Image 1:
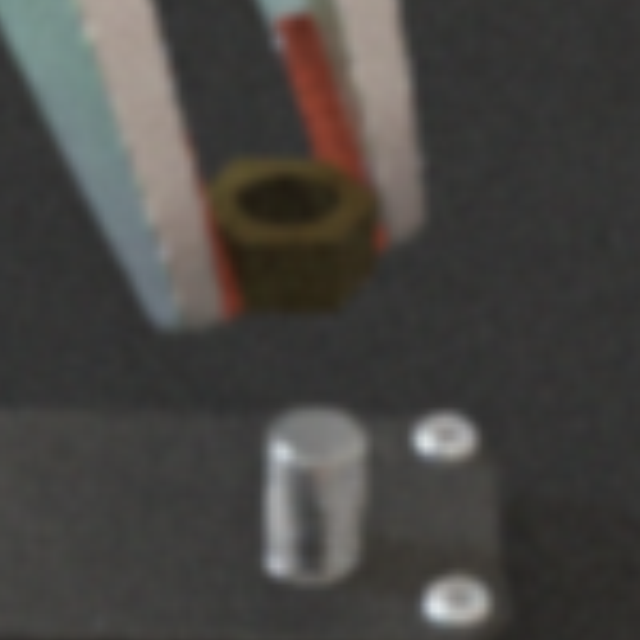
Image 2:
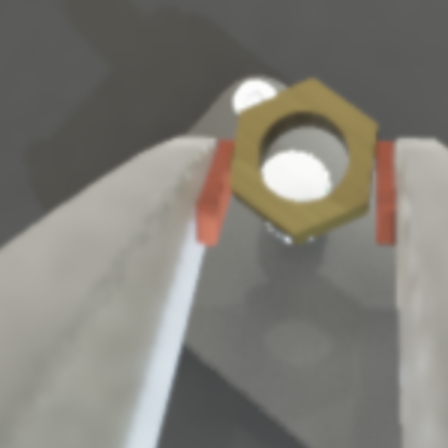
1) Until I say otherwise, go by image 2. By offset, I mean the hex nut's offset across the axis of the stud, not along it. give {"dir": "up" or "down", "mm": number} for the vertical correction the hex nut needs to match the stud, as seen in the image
{"dir": "up", "mm": 3.0}
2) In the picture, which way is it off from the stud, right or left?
right
